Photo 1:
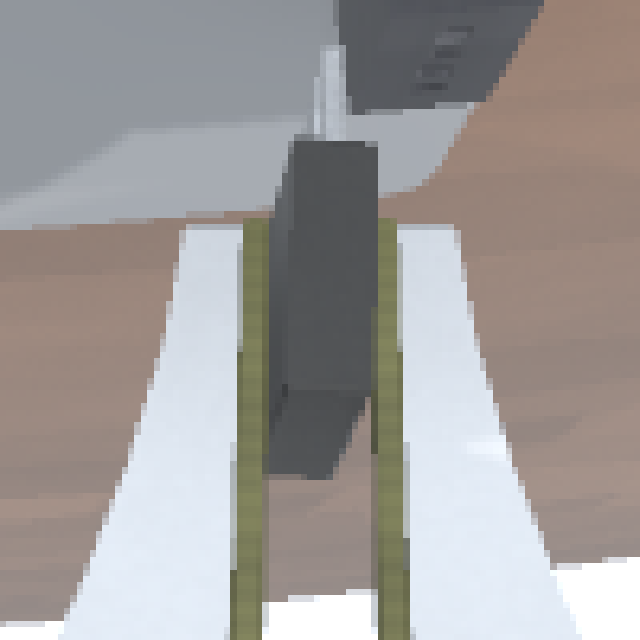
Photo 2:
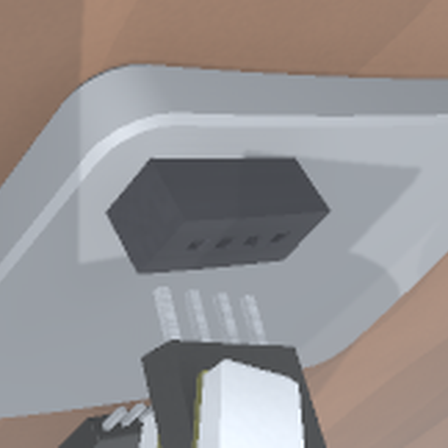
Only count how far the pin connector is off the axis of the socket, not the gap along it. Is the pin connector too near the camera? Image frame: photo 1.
Yes
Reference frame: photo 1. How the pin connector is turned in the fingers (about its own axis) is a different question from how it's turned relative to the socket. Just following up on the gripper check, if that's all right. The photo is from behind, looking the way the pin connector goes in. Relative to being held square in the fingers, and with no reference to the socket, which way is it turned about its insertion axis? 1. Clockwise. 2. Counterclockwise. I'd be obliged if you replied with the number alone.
1
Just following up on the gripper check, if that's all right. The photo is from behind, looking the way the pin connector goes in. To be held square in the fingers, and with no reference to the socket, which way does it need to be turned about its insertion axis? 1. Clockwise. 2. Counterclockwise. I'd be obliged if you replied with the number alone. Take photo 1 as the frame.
2
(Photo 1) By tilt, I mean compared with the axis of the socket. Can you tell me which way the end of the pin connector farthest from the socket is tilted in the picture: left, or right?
Left
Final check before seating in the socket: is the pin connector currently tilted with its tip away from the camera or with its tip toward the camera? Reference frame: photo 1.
It is tilted with its tip 12° away from the camera.
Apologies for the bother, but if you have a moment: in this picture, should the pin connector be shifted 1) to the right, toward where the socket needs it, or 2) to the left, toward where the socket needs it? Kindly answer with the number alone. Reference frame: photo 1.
1
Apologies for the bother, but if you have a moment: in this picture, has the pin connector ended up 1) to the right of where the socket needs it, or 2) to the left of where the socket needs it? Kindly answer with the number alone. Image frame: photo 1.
2
